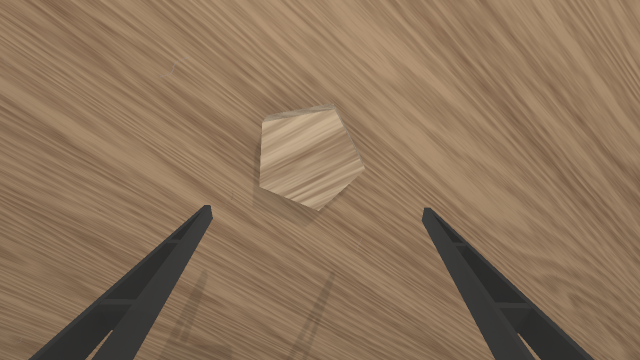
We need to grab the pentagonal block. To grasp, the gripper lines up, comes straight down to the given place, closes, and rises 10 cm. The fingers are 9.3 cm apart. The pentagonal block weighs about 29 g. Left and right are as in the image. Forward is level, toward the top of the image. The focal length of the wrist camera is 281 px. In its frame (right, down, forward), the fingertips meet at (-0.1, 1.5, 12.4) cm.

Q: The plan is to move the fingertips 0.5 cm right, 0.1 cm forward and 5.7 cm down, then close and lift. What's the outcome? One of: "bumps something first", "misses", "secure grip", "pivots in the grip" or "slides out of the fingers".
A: secure grip

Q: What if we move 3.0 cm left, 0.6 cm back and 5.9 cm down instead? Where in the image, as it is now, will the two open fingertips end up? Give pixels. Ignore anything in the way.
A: (197, 169) and (343, 171)

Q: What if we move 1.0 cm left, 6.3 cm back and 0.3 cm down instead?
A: (214, 306) and (384, 308)

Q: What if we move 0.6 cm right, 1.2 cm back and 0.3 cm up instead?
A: (227, 237) and (434, 240)

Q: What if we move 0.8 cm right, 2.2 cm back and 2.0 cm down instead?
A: (245, 226) and (417, 228)

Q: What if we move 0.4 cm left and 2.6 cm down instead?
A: (221, 184) and (398, 186)

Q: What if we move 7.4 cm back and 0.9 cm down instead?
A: (238, 311) and (397, 312)
